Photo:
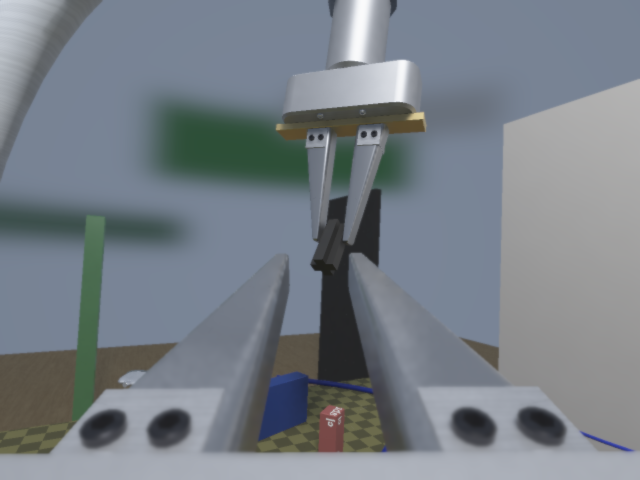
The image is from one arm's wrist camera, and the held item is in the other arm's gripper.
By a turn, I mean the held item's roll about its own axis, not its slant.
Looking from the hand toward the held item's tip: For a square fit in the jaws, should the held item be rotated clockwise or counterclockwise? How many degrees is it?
11 degrees counterclockwise
